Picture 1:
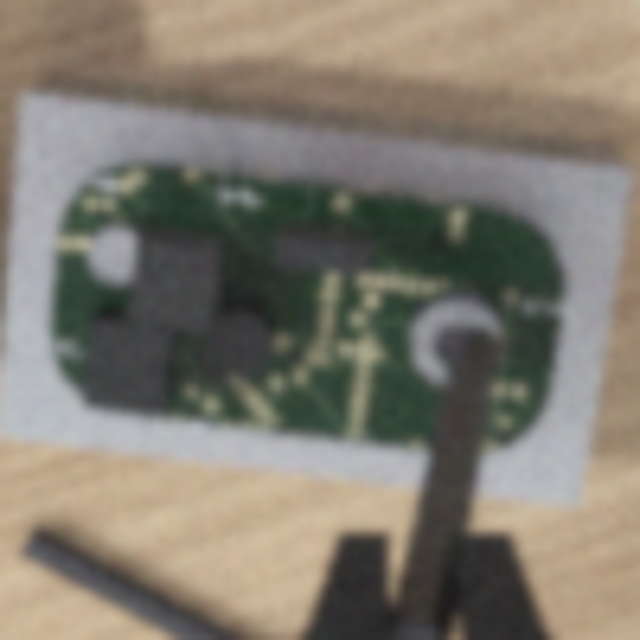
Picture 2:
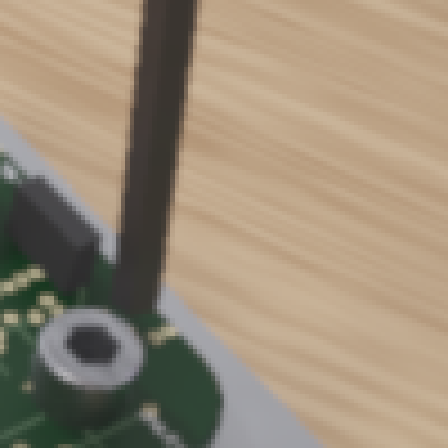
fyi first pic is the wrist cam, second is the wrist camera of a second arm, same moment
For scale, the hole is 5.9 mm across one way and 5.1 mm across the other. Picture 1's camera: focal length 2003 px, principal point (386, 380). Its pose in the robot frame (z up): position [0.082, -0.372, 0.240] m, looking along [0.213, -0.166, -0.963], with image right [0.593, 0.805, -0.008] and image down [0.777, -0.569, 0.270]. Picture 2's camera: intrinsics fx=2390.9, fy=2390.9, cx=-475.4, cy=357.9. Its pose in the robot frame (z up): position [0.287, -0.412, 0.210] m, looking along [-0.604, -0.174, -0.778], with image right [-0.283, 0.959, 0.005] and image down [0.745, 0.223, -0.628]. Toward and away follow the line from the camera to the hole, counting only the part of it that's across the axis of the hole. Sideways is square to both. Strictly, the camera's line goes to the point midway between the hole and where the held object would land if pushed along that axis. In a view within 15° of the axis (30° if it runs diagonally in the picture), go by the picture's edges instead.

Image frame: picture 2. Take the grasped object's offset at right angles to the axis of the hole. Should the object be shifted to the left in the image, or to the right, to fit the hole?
It should be shifted to the left.
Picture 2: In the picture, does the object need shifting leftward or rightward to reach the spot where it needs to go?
It needs shifting leftward.
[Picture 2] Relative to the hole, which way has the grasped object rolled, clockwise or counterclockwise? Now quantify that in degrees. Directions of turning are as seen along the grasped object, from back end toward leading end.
counterclockwise, 8°
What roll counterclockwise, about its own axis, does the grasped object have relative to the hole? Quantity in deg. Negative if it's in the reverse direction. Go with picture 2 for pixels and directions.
8
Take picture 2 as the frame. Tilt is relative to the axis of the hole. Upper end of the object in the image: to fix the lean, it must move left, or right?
right
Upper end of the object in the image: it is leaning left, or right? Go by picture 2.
left
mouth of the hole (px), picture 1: (457, 345)
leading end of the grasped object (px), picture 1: (477, 345)
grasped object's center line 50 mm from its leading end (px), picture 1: (437, 542)
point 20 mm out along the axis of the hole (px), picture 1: (463, 397)
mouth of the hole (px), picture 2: (92, 345)
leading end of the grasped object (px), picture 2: (135, 299)
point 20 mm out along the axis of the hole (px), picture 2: (134, 206)
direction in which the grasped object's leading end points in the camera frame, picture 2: [0.11, 0.65, 0.75]
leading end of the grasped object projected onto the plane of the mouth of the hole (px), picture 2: (120, 347)
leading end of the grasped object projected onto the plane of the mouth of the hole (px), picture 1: (475, 328)
